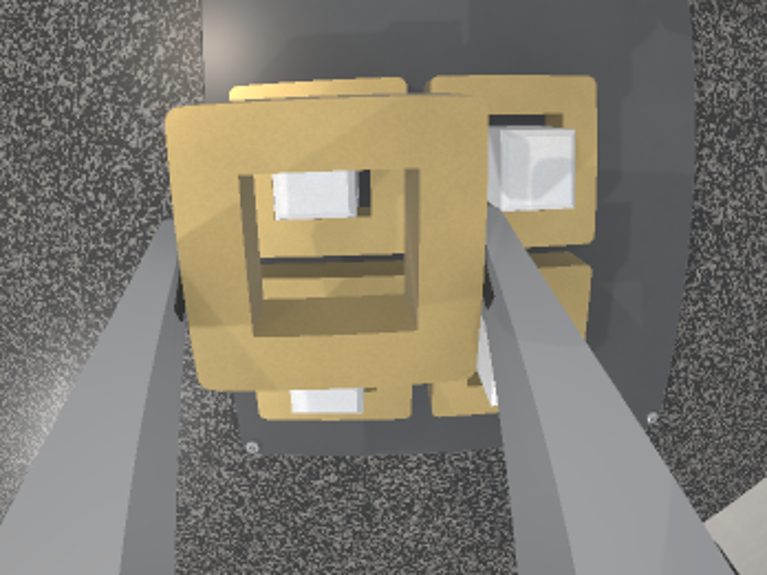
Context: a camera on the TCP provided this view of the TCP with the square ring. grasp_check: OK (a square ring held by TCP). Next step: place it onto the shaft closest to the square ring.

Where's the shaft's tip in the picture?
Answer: [312, 179]
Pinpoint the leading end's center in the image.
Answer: [331, 229]
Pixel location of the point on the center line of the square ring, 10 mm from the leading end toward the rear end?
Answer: [331, 243]
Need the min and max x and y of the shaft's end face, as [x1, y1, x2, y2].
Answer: [276, 142, 348, 214]
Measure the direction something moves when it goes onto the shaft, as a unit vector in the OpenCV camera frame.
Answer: [0.06, -0.16, 0.98]
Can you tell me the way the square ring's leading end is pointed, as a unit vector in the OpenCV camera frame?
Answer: [-0.02, -0.22, 0.98]
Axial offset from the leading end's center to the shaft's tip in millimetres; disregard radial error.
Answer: Unclear from nearly end-on: about 22 to 38 mm. A side view would help.
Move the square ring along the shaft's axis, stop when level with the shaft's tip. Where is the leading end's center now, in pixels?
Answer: [339, 203]
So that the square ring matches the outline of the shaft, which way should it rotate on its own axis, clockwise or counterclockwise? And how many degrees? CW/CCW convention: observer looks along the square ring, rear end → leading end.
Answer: 1° counterclockwise
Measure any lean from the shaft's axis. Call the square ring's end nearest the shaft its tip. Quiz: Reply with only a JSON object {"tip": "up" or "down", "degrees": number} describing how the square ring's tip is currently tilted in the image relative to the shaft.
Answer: {"tip": "up", "degrees": 3}
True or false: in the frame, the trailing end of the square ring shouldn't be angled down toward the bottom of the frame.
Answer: True
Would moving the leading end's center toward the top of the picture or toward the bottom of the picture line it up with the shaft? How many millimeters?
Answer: 7 mm up
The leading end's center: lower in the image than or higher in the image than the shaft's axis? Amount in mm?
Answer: 7 mm lower
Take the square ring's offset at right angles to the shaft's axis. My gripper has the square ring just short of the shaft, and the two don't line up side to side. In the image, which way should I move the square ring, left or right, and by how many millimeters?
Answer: Left, 8 mm
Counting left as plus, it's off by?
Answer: -8 mm
